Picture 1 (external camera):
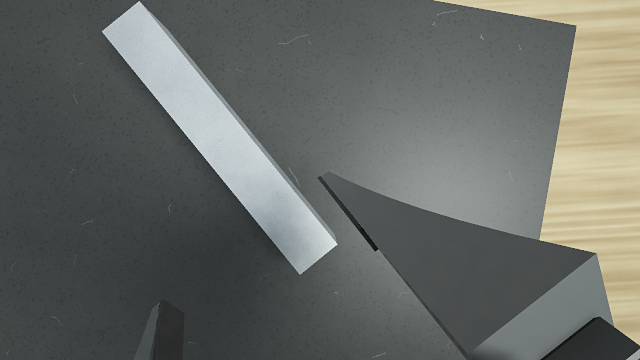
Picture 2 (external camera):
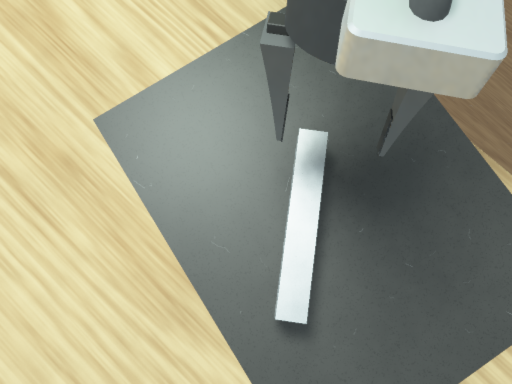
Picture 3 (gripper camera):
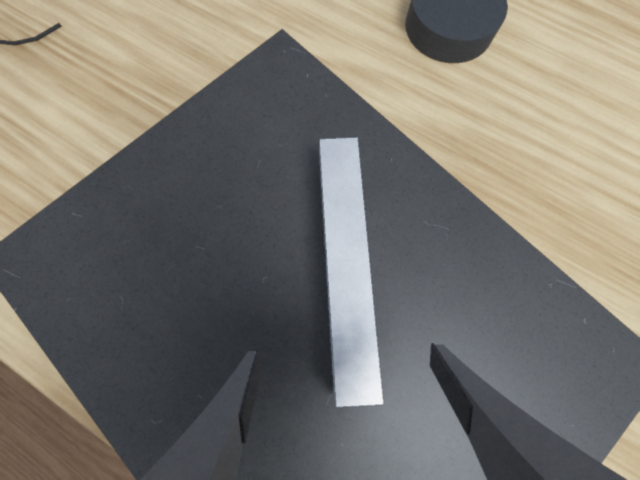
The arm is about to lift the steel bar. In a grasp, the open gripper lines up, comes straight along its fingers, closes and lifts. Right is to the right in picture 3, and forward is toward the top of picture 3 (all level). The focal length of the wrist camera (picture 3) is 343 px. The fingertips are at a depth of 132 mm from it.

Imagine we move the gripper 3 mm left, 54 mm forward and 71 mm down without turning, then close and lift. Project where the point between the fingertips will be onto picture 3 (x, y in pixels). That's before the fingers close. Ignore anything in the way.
(330, 258)

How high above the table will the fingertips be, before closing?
8 mm

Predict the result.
It's held firmly, and lifts cleanly.

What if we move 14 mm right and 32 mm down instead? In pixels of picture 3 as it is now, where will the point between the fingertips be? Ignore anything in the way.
(369, 352)

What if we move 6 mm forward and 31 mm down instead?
(340, 340)

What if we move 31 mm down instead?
(340, 352)

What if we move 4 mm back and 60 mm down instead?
(337, 357)
